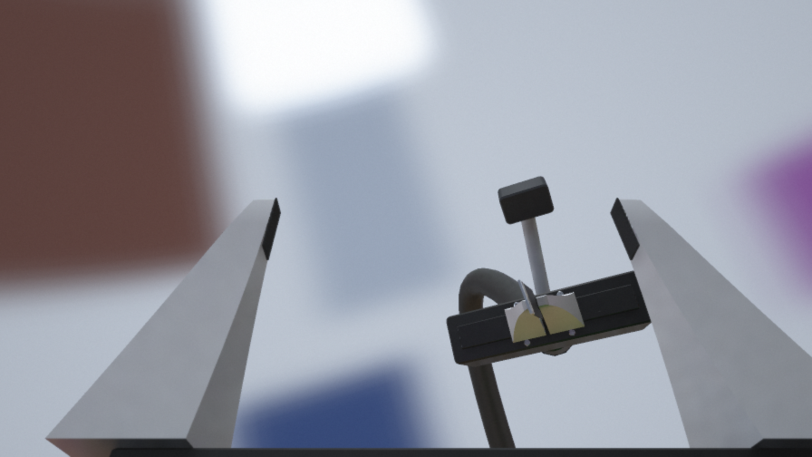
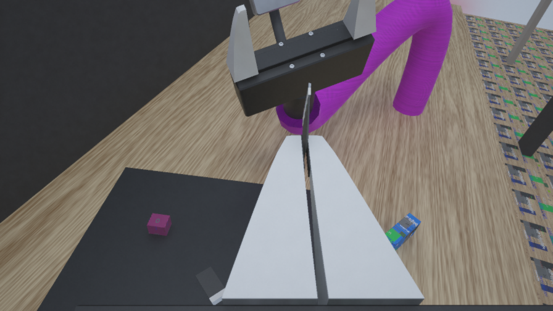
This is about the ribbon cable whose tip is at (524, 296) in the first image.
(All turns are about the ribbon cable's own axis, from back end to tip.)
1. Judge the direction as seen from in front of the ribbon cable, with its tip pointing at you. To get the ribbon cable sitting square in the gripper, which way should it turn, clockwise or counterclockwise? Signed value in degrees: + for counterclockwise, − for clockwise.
-4.8
